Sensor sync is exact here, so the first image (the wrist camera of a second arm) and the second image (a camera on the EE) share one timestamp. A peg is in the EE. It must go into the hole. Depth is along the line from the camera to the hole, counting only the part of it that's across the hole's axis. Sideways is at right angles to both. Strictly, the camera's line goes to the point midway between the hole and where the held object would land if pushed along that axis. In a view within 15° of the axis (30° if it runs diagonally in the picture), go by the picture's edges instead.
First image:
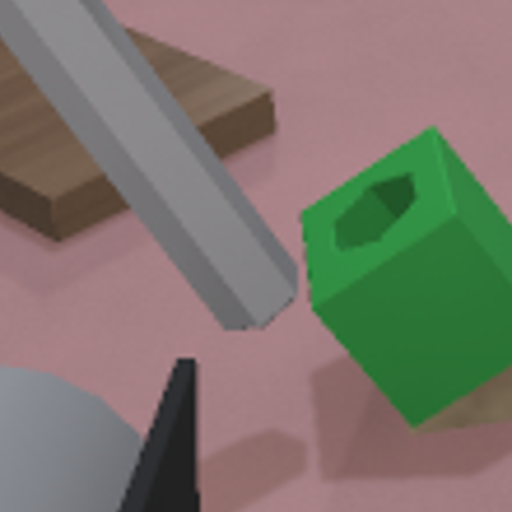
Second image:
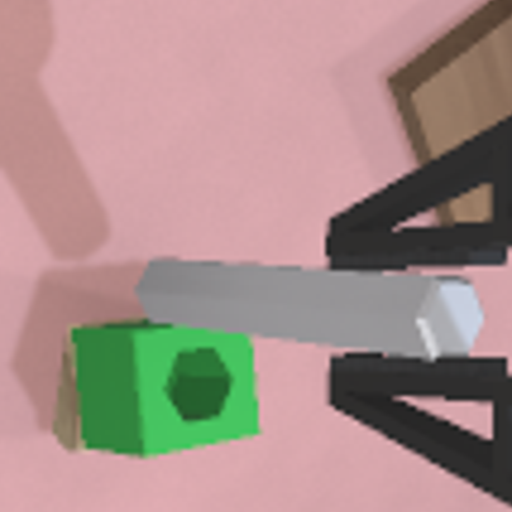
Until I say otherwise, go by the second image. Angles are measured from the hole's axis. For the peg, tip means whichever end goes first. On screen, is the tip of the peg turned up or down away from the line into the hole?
up
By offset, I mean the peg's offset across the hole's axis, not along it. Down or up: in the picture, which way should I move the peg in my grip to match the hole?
down
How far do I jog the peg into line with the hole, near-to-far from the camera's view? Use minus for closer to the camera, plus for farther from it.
+6.5 mm
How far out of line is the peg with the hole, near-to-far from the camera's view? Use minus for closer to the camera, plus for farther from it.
-6.5 mm
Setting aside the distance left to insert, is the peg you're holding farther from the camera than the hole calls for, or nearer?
Nearer
